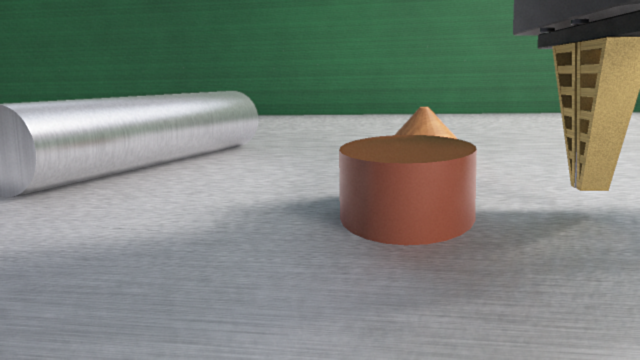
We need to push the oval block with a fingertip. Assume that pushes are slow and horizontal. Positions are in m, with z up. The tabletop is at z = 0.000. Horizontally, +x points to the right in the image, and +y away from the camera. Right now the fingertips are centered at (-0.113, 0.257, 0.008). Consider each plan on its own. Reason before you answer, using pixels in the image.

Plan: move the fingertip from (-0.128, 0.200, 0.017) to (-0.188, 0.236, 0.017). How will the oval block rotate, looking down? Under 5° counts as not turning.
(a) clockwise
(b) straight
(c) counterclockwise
Center of mass: (406, 179)
Path: (628, 195) to (374, 177)
Looking along the push, its line passes 0.029 m left of the center of mass.
Pushing on the left turns it clockwise.
Answer: a

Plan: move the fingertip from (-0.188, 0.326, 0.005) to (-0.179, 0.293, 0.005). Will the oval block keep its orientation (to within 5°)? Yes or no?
Center of mass: (406, 179)
Path: (358, 171) to (385, 183)
Looking along the push, its line passes 0.004 m left of the center of mass.
That leaves almost no lever to turn it.
Answer: Yes

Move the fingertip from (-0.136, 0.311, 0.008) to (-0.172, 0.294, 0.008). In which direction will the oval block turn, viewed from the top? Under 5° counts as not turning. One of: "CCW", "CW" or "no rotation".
Center of mass: (406, 179)
Path: (479, 167) to (402, 174)
Looking along the push, its line passes 0.029 m right of the center of mass.
Pushing on the right turns it counterclockwise.
Answer: CCW
